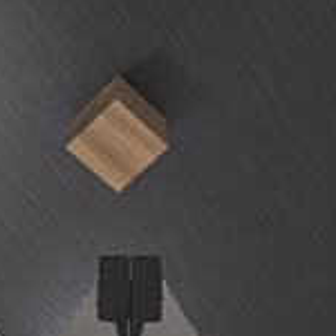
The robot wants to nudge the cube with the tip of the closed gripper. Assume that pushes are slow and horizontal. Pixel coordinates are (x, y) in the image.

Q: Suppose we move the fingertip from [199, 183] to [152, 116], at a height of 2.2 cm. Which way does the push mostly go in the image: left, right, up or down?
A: up

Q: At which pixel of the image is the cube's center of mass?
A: [117, 132]

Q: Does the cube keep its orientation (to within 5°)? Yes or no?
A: No
